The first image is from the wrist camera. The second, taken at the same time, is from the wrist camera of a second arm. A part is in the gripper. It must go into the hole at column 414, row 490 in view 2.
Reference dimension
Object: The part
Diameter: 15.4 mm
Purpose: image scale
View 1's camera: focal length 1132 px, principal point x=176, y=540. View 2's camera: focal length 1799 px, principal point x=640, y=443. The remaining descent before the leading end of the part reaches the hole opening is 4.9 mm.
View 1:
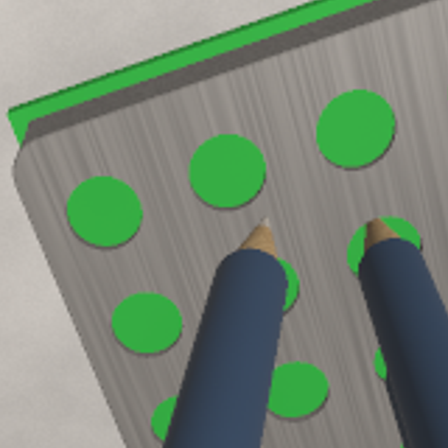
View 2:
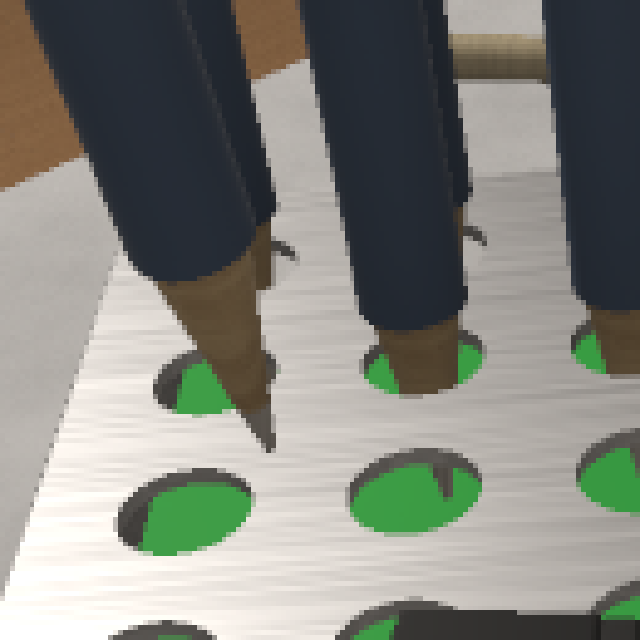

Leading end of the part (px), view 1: x=265, y=220
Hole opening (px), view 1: x=263, y=289
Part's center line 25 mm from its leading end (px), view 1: x=255, y=263
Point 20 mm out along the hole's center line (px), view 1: x=268, y=326
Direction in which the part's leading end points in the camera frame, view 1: [0.15, -0.59, 0.79]
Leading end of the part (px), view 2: x=270, y=447
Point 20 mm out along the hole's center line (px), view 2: x=390, y=365
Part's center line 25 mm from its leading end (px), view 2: x=217, y=306
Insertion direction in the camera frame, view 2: [0.07, 0.79, 0.61]
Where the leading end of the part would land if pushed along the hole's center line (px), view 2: x=277, y=476
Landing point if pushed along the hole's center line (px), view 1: x=264, y=212

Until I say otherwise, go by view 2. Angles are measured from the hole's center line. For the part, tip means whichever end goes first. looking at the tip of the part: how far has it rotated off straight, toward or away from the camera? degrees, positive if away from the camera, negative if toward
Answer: +7°

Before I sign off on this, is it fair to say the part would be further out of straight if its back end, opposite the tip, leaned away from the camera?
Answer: No

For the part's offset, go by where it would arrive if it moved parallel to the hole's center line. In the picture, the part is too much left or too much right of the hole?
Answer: Too much left

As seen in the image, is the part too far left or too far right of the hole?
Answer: Too far left

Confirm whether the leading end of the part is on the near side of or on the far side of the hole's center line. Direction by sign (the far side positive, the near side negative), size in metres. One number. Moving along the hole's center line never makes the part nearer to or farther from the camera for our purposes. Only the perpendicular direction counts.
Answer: 0.0091

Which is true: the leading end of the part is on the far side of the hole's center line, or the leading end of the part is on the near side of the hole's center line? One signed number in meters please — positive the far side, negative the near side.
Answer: 0.0091

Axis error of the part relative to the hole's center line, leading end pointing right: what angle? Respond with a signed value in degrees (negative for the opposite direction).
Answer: 4

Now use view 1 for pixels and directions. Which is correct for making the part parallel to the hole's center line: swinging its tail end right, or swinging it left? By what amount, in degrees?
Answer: 8° right

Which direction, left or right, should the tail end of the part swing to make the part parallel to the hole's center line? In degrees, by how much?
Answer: 8° right
